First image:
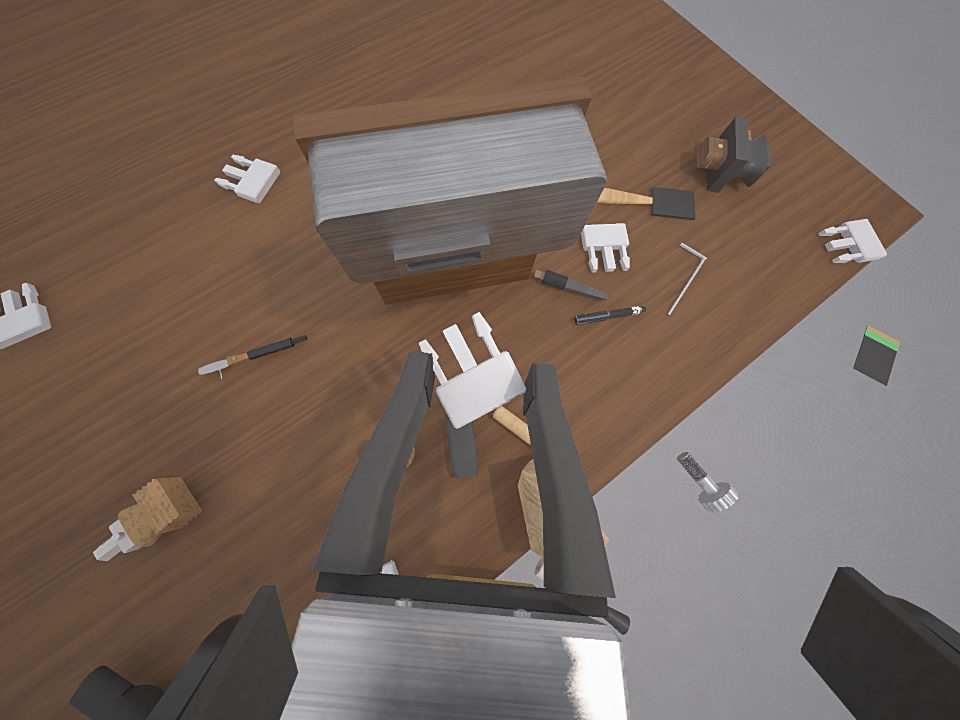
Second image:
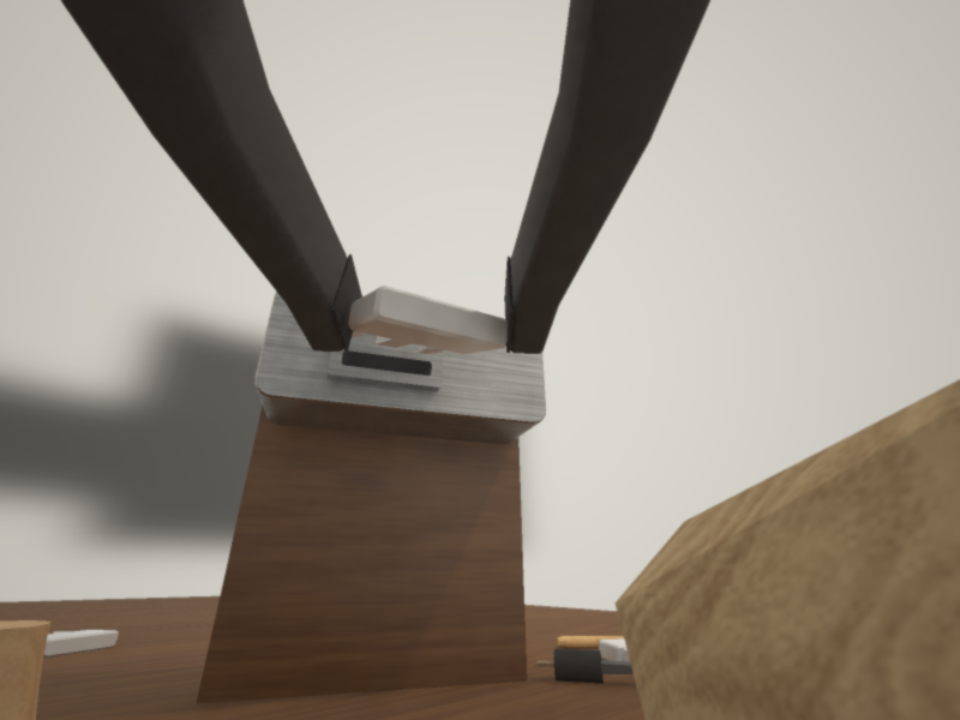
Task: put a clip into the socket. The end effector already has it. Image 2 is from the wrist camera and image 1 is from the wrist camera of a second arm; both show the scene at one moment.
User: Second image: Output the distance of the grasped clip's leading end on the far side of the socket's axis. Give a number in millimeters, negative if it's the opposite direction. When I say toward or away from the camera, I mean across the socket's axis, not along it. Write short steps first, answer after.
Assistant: The second image: leading end at [386, 337], socket at [388, 363]
The first image: leading end at [449, 327], socket at [444, 261]
Let g be the gap along the axis, d the offset away from the second image's camera, and s the offset to the right in the second image
s ≈ -3.2 mm
In the second image it looks 8.1 mm out along the axis: 0.42 g + 0.91 d + 0.02 s = 8.1
In the first image it looks 29.5 mm out along the axis: 0.85 g - 0.52 d + 0.11 s = 29.5
Solving: g = 31.7 mm, d = -5.6 mm
Final answer: -5.6
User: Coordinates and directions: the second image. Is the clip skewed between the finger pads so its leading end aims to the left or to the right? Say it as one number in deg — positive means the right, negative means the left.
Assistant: -33
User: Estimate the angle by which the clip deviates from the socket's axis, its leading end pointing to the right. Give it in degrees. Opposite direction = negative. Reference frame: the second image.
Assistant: -19
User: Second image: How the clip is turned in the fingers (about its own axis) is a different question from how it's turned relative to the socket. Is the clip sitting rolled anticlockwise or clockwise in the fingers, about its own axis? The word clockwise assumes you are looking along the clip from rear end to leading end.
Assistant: clockwise
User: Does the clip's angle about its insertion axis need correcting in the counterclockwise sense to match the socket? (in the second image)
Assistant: No.
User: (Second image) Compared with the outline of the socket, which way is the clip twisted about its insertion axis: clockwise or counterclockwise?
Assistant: It's twisted counterclockwise.
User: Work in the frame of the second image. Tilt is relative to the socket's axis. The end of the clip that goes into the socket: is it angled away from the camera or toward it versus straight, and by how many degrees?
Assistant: Away from the camera, 15°
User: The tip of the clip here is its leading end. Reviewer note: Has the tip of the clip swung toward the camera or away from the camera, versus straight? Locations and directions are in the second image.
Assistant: The tip has swung 15° away from the camera.
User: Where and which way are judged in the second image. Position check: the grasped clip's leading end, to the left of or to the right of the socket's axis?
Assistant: left
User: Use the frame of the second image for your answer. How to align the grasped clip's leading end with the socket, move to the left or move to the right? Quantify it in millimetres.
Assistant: 3.2 mm right
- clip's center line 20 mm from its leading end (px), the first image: [468, 365]
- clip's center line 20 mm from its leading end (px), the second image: [411, 330]
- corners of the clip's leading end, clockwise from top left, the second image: [341, 319], [429, 338], [427, 354], [338, 336]
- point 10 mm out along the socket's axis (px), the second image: [391, 353]
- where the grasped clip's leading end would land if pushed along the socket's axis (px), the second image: [376, 373]
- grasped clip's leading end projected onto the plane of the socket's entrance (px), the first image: [437, 268]
